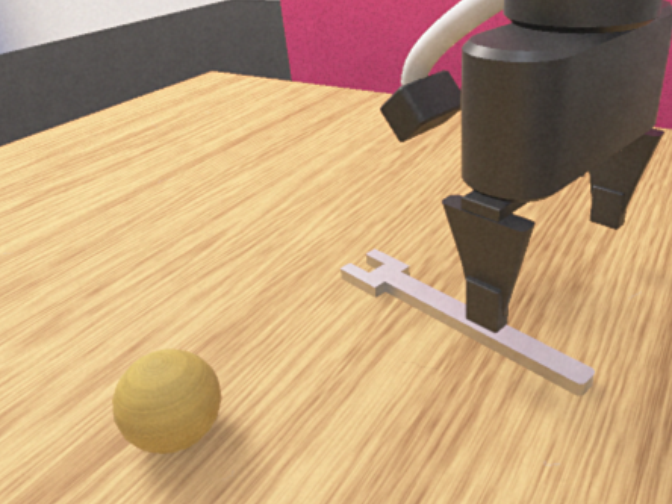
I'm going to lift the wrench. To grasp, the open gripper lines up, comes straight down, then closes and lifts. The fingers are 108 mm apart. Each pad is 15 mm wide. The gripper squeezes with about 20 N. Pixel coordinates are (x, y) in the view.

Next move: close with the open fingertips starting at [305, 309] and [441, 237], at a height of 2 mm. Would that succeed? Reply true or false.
true
